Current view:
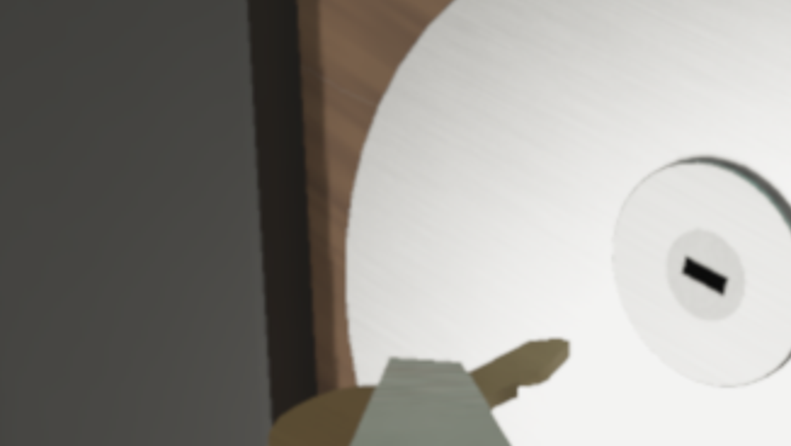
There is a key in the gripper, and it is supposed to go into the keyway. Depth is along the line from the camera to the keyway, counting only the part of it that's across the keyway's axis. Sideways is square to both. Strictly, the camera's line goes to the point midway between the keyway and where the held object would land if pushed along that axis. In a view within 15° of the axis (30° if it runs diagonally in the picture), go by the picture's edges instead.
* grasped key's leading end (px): (565, 346)
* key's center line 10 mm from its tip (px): (509, 376)
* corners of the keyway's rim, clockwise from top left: (685, 254), (729, 277), (724, 297), (680, 273)
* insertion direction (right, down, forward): [0.67, -0.19, 0.72]
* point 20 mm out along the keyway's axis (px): (611, 316)
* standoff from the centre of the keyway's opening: 31.1 mm
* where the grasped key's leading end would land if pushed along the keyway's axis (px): (715, 280)
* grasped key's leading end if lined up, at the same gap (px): (554, 341)
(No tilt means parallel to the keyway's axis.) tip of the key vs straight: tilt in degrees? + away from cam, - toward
-3°
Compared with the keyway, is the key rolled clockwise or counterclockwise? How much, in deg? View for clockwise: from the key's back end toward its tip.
counterclockwise, 11°
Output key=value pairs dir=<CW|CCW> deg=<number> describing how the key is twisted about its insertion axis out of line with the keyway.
dir=CCW deg=11
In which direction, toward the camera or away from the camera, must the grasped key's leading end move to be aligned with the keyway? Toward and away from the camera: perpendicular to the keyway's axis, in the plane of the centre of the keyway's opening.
away
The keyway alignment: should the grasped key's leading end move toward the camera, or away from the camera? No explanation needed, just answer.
away
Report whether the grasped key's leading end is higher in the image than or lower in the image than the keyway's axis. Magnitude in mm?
lower, 1.1 mm
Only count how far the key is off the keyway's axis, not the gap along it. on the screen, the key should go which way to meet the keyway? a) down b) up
b
